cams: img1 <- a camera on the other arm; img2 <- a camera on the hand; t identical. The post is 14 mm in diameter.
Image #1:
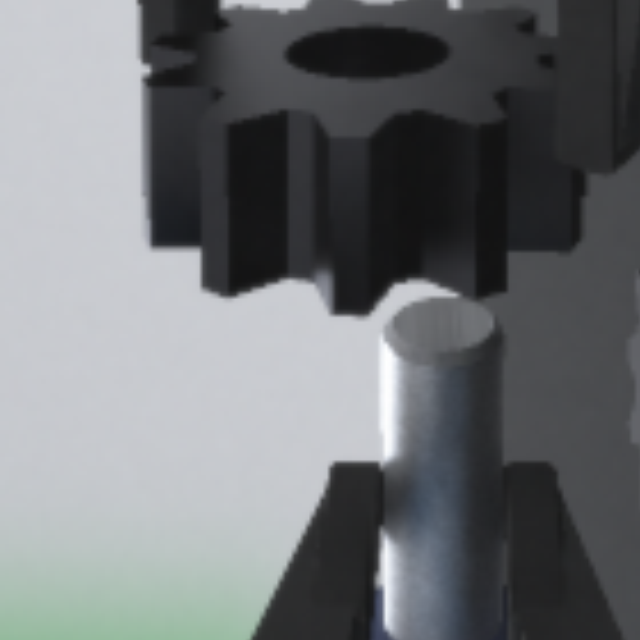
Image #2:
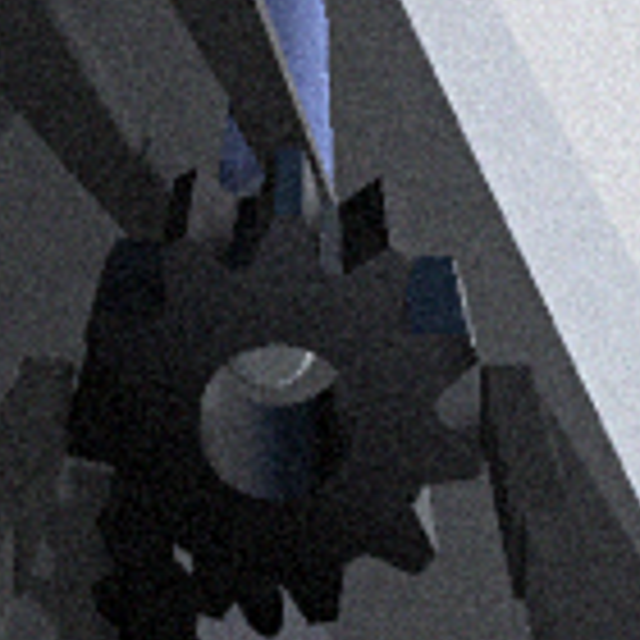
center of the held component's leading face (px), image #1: (368, 201)
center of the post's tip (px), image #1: (443, 322)
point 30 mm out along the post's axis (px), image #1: (443, 69)
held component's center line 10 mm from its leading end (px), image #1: (367, 110)
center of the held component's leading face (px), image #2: (279, 335)
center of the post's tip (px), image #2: (266, 343)
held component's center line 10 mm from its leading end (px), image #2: (277, 386)
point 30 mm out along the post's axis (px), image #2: (258, 496)
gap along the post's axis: 19 mm
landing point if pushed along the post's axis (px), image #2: (282, 255)
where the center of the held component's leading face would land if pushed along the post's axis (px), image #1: (368, 370)
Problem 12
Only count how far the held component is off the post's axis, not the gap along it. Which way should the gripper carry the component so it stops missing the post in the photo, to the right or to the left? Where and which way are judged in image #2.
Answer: It should carry it to the left.
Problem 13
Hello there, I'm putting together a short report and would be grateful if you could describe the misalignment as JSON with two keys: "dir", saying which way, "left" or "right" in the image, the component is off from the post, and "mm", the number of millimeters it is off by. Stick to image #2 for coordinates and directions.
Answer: {"dir": "right", "mm": 2}
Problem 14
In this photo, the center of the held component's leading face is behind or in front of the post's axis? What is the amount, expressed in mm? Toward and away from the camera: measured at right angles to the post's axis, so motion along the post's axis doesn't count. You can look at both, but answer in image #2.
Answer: in front, 12 mm
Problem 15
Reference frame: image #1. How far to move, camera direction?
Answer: 9 mm away from the camera.
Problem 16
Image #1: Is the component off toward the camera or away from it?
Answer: toward
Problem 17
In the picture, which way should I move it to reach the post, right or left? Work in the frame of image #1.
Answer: right
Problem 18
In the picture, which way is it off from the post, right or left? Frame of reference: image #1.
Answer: left
